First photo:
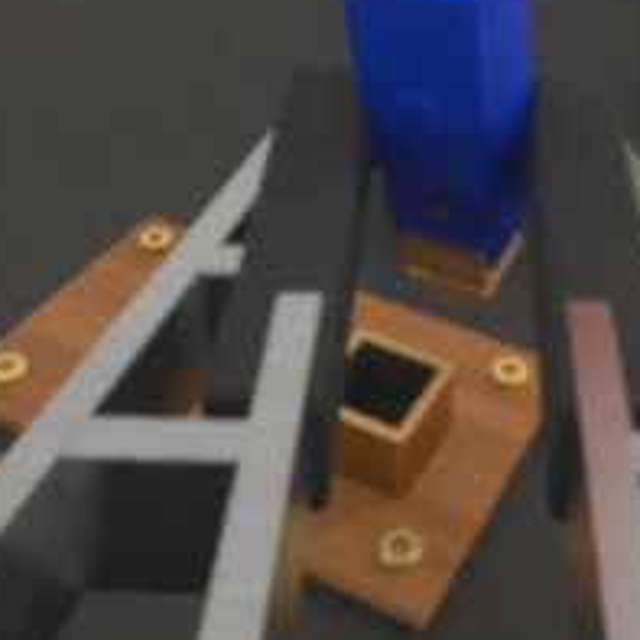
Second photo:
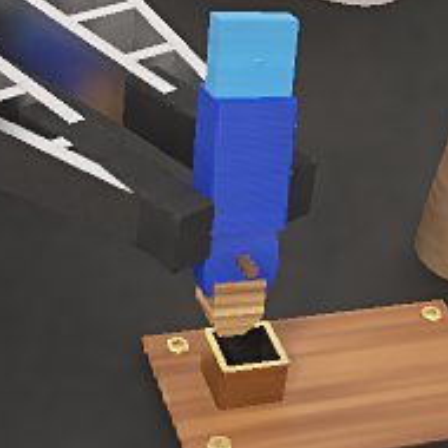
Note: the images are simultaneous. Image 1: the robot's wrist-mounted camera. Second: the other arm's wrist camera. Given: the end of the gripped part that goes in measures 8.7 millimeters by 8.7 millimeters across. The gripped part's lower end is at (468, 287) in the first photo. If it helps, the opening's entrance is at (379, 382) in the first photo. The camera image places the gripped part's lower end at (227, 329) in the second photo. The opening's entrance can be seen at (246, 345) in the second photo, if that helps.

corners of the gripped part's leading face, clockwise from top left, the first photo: (458, 266), (496, 278), (479, 309), (440, 296)
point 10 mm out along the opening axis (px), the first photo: (379, 310)
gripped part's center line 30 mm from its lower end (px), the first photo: (443, 64)
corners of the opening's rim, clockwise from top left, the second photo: (211, 331), (263, 325), (281, 359), (227, 367)
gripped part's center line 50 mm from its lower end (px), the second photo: (252, 40)
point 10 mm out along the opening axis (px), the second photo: (252, 300)
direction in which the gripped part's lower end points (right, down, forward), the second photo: [-0.10, 0.94, 0.31]
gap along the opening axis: 10.2 mm
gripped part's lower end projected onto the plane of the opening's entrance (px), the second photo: (221, 376)
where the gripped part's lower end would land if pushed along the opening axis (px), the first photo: (465, 360)
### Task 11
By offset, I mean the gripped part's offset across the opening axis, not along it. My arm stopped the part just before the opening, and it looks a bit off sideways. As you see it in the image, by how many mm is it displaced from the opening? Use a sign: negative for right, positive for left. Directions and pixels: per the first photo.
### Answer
-9.3 mm
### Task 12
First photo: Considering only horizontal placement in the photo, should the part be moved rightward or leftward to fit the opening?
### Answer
It should be moved leftward.
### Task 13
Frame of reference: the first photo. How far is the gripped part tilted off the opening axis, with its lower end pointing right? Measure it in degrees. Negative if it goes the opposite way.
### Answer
6
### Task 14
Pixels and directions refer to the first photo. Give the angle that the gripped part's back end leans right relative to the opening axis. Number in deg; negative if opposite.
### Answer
-6
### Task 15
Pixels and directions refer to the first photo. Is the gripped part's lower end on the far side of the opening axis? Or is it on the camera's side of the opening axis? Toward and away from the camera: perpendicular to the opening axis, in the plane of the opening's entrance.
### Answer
far side
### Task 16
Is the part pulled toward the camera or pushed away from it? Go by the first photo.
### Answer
pushed
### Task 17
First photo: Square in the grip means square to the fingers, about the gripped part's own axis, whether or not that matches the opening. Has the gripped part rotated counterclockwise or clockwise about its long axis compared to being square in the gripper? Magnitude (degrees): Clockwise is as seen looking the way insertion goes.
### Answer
clockwise, 25°
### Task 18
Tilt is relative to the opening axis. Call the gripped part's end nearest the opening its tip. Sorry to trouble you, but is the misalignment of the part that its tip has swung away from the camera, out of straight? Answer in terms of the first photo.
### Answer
Yes
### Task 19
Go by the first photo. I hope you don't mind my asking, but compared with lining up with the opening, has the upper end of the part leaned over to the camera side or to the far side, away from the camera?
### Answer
Camera side
